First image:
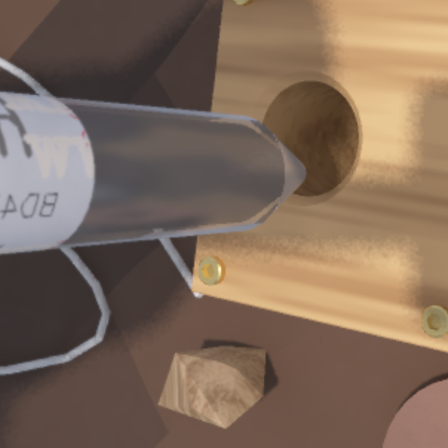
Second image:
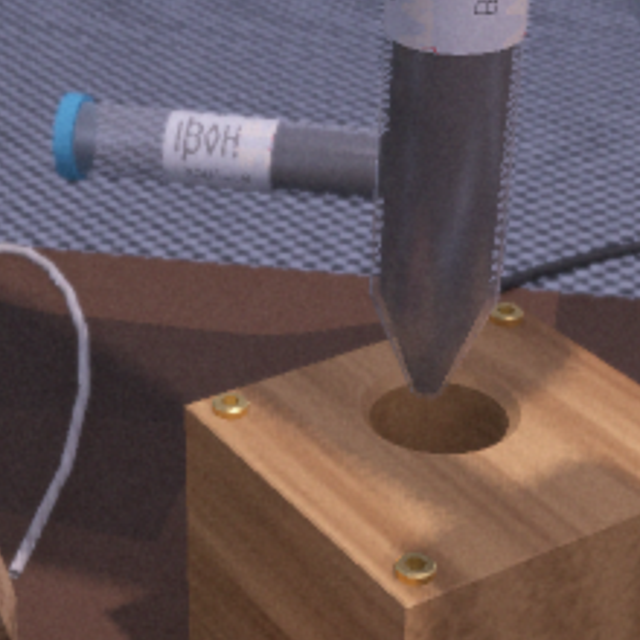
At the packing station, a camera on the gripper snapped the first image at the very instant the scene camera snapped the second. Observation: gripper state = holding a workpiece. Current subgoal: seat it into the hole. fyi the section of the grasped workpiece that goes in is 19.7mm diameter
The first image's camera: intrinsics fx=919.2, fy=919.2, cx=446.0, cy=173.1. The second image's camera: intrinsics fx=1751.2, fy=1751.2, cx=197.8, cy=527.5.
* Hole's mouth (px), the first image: (303, 138)
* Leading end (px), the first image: (294, 173)
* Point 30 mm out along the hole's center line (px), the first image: (203, 131)
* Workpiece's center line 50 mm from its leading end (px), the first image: (91, 173)
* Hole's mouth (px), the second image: (439, 409)
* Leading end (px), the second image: (426, 391)
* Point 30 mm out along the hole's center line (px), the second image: (453, 245)
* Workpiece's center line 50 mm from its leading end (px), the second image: (449, 91)
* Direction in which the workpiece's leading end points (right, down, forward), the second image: [0.01, 0.80, 0.59]
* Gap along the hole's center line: 0.0077 m
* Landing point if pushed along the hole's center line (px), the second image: (423, 431)
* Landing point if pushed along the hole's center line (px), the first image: (316, 173)

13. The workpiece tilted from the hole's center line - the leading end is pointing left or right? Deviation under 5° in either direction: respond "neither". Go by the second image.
neither

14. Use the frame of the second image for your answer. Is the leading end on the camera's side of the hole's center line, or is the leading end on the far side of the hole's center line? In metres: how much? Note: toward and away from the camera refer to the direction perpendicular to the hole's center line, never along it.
Camera's side, 0.0071 m

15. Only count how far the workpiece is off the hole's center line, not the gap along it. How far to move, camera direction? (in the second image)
7.1 mm away from the camera.
